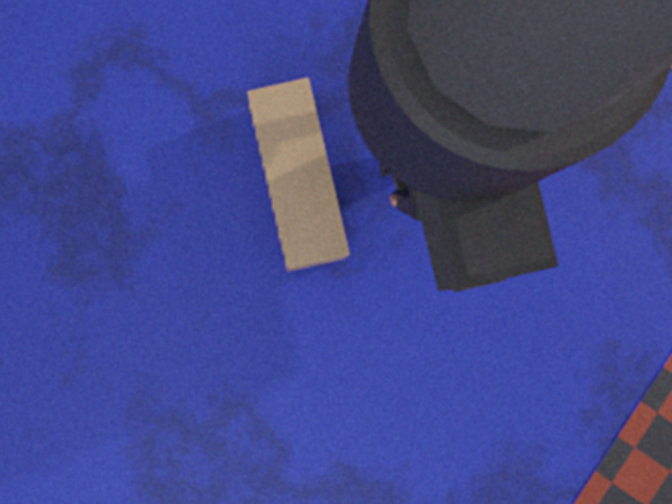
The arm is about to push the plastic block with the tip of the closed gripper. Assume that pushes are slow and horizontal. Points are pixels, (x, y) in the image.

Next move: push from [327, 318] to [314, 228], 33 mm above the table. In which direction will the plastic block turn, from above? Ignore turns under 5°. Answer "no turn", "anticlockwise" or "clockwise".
no turn
